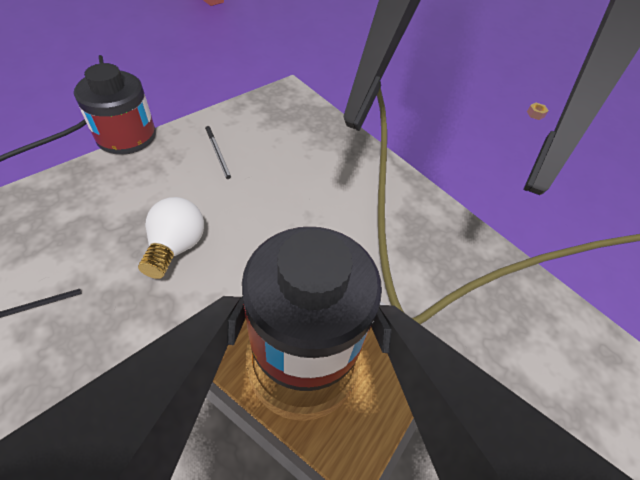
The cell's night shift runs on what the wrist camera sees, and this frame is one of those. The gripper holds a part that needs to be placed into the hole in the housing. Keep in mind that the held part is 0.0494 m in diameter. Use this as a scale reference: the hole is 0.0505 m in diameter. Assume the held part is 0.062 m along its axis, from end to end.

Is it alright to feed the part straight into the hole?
Yes. It's lined up and straight, so guide it straight in.
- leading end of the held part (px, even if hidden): [306, 335]
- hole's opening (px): [304, 352]
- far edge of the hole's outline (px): [309, 306]
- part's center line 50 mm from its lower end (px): [313, 277]
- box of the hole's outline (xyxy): [252, 306, 355, 407]
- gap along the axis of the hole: 21 mm
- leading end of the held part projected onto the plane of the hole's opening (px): [304, 352]
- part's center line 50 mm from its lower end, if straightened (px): [312, 277]
